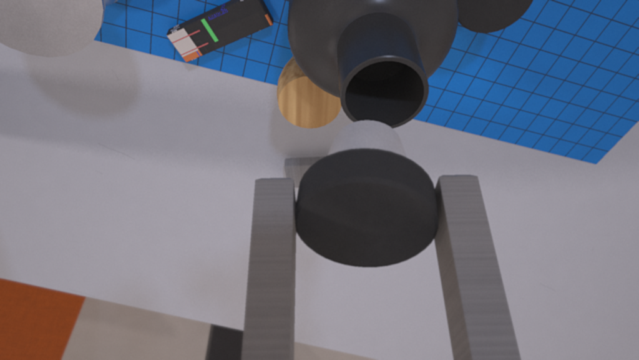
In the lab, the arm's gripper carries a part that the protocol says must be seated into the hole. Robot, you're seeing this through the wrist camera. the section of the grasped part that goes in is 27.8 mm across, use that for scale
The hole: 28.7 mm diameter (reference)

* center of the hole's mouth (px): (384, 96)
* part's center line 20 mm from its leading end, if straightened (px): (372, 192)
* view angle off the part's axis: 42.3°

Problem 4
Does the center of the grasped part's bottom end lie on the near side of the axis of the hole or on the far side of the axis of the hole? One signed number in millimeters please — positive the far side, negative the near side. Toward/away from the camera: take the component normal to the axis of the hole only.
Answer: -2
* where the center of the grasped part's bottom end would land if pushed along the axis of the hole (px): (360, 94)
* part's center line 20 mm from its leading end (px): (365, 193)

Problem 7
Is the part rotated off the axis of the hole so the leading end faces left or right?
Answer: right

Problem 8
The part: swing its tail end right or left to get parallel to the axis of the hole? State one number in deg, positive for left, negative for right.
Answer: -5.9

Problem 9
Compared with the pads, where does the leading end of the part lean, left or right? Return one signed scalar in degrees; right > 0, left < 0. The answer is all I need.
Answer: 5.7
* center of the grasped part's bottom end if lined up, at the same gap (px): (394, 148)
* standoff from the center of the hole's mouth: 29 mm
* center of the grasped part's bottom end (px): (367, 146)
